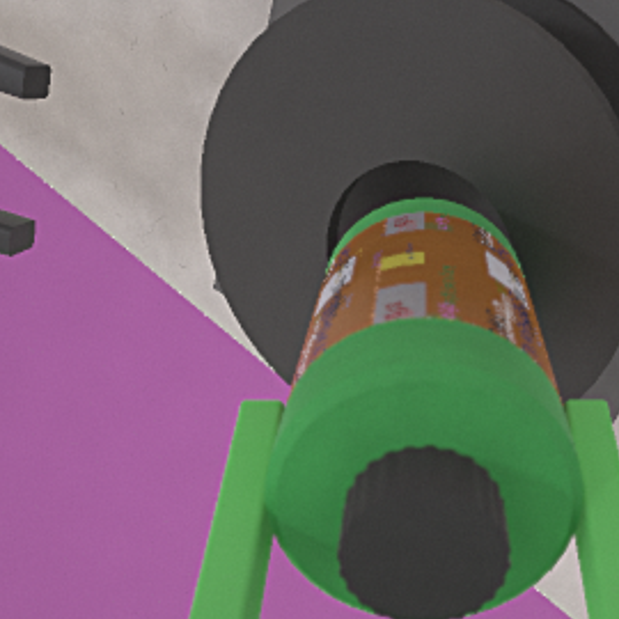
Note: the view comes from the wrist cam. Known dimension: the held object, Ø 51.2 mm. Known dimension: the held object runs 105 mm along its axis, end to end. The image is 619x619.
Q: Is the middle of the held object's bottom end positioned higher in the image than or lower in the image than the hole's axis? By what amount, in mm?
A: lower, 2.5 mm
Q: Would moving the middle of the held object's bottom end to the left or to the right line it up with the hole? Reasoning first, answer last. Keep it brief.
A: Leading end at (424, 296), hole at (417, 265)
Gap along the axis ≈ 14.2 mm
Pushed straight in, it lands at (442, 277)
Its miss has a component of 25.9 px to the right
Scale that way ≈ 3.47 px/mm
Offset = 25.9 / 3.47 = 7.5 mm
Answer: left
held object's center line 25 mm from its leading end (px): (424, 336)
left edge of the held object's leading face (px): (332, 296)
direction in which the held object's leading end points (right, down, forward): [0.00, -0.53, 0.85]
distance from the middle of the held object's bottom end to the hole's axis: 7.9 mm
